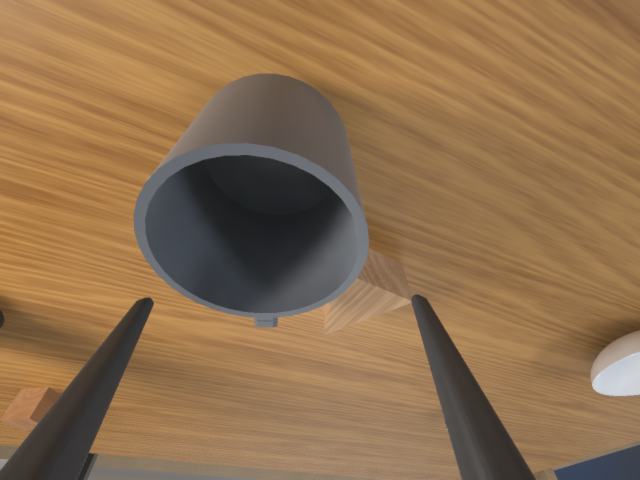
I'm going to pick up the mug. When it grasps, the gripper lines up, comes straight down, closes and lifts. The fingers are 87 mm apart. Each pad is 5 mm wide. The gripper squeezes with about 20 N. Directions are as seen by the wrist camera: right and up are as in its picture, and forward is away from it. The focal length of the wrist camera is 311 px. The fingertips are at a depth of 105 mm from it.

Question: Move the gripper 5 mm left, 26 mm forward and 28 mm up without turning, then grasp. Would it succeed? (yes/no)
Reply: no

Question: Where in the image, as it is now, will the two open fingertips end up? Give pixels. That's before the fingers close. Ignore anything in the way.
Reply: [174, 221] and [381, 220]

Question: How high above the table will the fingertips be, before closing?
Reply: 53 mm

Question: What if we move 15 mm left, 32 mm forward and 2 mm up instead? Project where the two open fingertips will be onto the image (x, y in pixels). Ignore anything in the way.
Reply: [157, 282] and [356, 281]

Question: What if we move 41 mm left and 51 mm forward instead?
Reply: [125, 280] and [300, 279]

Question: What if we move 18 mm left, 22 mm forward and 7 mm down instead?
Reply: [136, 308] and [351, 305]

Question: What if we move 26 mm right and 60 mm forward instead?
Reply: [263, 278] and [426, 277]

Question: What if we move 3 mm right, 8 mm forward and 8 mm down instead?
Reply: [172, 318] and [413, 315]

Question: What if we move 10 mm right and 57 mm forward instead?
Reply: [231, 279] and [398, 277]
